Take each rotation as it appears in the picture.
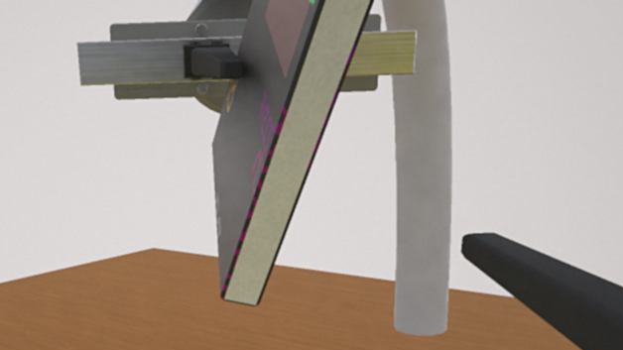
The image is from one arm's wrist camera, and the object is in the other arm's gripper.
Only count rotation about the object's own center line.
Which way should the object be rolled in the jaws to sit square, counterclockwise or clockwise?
Counterclockwise
